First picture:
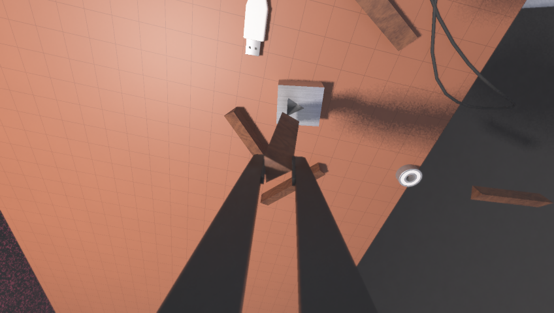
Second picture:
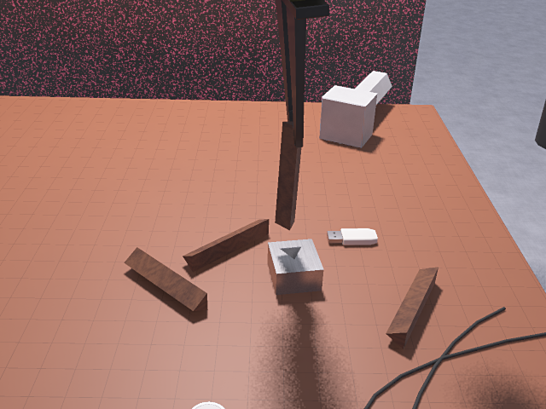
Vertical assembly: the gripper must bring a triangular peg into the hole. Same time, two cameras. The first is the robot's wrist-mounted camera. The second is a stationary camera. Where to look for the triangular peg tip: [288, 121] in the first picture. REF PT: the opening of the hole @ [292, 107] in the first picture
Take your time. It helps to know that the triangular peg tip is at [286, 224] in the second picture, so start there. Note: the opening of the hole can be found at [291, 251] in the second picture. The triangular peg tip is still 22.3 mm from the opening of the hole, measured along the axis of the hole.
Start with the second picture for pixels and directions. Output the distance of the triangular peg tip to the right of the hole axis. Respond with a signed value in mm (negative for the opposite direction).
-5.0
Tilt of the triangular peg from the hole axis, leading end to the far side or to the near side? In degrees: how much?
6 degrees to the near side
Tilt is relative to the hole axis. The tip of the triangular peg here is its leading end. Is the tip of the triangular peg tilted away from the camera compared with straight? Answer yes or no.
no
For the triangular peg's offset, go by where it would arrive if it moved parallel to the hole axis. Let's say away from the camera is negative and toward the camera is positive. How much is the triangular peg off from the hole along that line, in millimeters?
-3.0 mm
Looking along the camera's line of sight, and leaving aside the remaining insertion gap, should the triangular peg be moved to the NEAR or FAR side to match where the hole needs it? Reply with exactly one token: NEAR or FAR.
NEAR
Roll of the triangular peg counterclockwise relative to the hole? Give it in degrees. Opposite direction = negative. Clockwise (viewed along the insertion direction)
5
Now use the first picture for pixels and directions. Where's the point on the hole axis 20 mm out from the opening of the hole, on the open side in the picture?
[293, 115]
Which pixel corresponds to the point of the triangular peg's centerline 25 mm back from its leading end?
[284, 132]
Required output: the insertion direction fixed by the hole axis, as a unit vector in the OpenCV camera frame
[0.04, -0.50, 0.86]
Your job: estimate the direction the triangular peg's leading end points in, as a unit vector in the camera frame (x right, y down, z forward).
[0.13, -0.44, 0.89]
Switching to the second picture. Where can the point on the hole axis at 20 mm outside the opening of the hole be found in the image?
[292, 229]
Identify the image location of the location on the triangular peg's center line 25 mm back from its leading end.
[289, 194]
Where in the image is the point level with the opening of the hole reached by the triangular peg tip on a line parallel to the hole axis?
[285, 248]
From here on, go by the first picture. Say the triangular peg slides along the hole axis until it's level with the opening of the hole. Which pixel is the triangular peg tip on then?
[288, 112]
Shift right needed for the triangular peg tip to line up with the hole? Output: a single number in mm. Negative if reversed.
4.4
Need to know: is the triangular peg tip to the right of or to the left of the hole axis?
left
